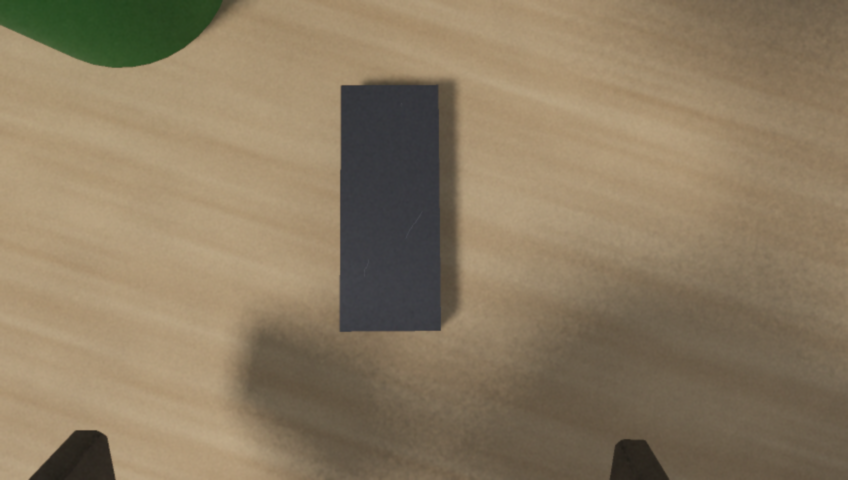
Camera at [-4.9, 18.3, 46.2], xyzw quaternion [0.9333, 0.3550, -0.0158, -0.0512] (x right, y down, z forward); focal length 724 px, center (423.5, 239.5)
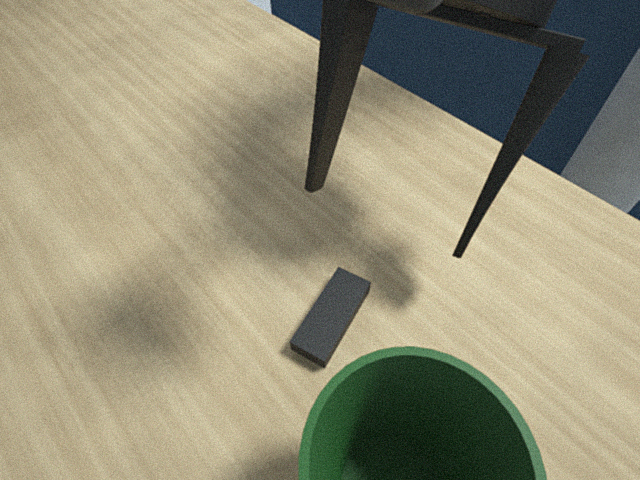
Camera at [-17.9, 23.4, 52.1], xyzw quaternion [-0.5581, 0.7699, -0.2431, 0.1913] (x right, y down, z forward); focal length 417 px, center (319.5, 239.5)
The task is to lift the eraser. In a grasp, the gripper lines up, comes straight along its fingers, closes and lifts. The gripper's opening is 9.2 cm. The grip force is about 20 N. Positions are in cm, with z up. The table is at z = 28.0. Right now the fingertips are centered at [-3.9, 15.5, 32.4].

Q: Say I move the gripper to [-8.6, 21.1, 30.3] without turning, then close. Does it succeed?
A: No.
